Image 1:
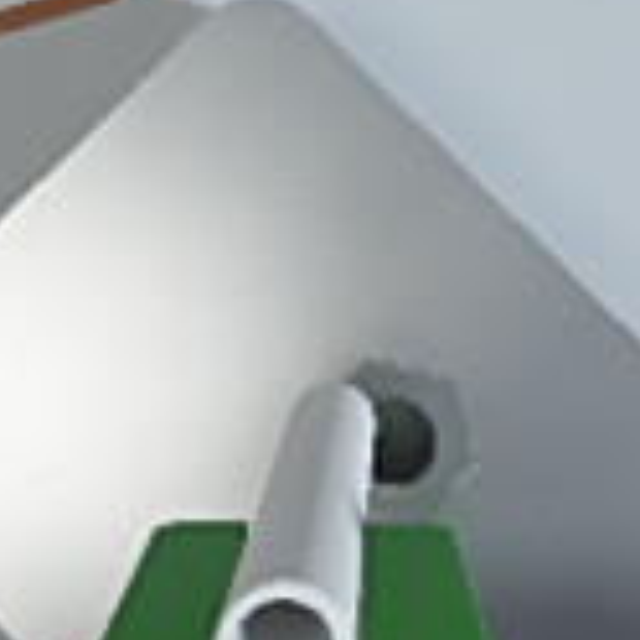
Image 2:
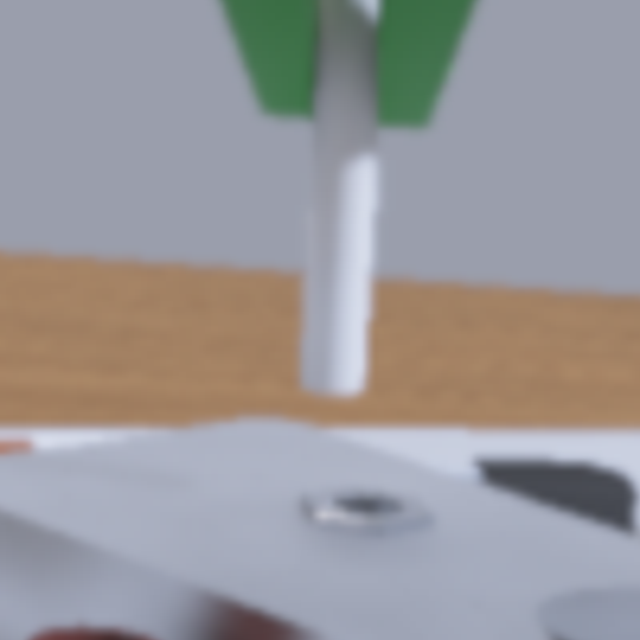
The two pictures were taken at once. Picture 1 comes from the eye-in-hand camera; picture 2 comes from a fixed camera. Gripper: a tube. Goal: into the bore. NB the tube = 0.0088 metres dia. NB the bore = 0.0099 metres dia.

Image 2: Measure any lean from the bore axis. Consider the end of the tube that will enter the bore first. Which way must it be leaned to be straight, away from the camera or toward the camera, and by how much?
Toward the camera, 7°
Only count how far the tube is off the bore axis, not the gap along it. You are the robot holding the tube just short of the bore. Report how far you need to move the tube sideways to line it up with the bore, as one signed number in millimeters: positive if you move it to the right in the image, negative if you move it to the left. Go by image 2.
+6.6 mm
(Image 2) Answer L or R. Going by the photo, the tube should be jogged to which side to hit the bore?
R
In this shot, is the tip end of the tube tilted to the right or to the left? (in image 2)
It's tilted to the right.
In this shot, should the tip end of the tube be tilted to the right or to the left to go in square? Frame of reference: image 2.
It should be tilted to the left.
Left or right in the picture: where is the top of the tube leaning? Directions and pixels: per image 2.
Left
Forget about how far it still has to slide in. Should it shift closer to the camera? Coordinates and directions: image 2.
Yes
